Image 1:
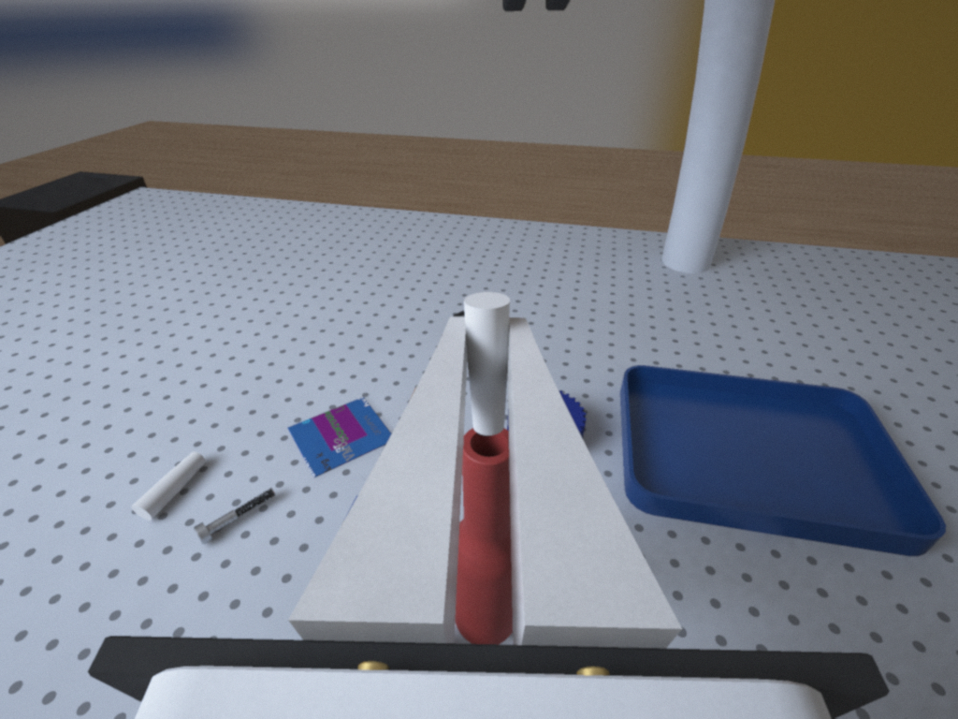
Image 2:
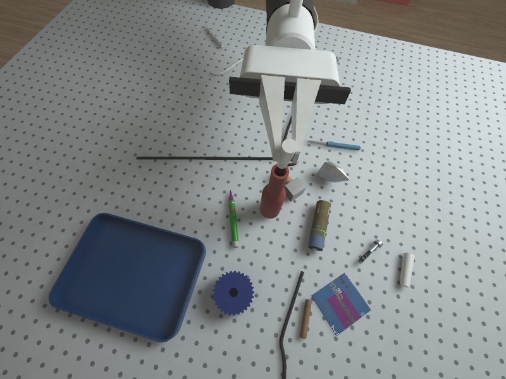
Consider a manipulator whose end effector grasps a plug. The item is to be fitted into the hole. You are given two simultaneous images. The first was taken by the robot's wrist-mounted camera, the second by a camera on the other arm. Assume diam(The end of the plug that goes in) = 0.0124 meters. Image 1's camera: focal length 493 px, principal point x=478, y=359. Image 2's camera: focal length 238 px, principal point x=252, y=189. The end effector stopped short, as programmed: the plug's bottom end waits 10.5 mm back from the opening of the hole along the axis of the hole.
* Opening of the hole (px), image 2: x=280, y=171
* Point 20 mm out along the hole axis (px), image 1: x=489, y=399
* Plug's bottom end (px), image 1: x=488, y=425
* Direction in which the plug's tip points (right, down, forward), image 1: [0.02, 0.88, 0.47]
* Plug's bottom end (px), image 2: x=281, y=164
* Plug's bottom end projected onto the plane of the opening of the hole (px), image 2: x=280, y=169
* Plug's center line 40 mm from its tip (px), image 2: x=288, y=147
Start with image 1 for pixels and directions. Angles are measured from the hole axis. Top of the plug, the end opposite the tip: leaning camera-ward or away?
Away
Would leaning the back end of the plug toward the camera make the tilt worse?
No
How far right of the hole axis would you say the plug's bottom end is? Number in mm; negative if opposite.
0
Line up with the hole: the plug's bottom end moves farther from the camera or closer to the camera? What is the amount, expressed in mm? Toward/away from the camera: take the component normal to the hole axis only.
Farther, 2 mm
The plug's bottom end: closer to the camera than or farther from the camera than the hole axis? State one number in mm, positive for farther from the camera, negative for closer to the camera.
-2
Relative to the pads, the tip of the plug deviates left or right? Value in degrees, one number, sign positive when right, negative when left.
1
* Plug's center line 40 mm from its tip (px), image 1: x=487, y=312
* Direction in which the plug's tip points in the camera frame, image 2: [-0.03, 0.25, 0.97]
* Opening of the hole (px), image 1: x=488, y=442
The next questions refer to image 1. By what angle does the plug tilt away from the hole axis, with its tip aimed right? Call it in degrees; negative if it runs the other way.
1
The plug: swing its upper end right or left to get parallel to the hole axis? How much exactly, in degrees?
Right, 1°
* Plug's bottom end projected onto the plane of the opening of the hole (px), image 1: x=488, y=448
